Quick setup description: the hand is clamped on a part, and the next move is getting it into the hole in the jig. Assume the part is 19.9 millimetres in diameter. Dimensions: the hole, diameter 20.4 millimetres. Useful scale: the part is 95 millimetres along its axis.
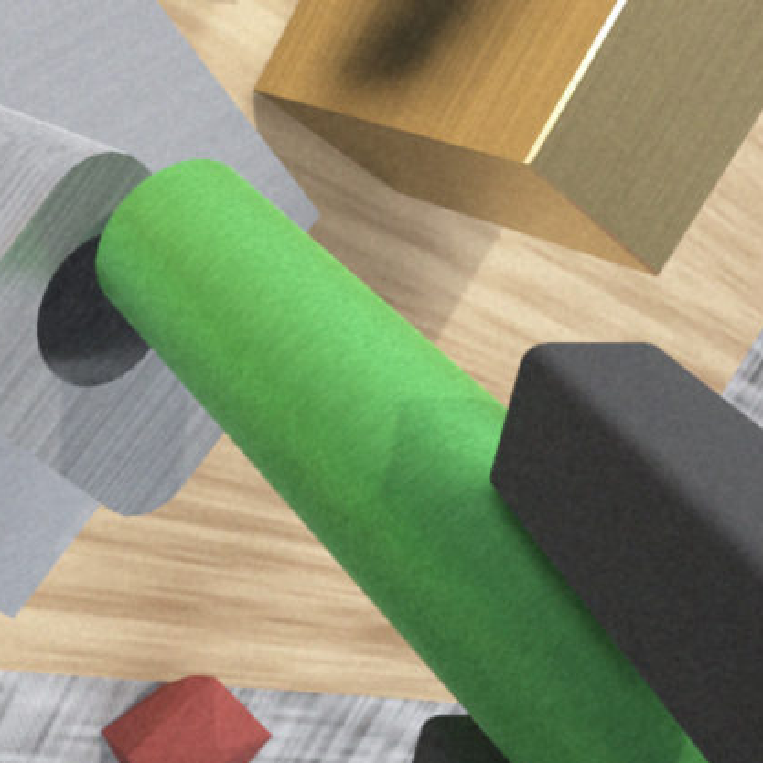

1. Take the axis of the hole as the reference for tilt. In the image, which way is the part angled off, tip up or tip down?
Tip up
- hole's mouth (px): (105, 310)
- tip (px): (173, 238)
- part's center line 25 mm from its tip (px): (298, 365)
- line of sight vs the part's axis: 46°
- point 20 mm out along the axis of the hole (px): (210, 369)
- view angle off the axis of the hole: 42°
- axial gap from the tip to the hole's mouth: 8 mm
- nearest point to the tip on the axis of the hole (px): (143, 331)
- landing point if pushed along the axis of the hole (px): (133, 221)
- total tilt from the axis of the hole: 14°
